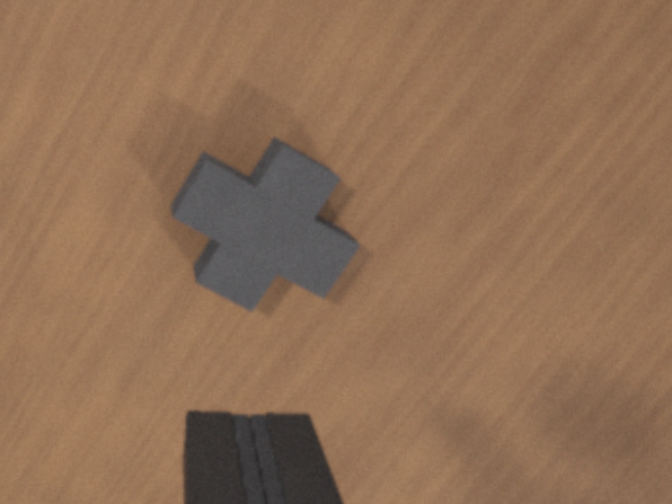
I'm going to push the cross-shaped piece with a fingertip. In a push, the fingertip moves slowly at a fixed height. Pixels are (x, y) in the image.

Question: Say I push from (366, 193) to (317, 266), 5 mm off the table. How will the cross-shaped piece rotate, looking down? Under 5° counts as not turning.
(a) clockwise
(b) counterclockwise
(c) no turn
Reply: a
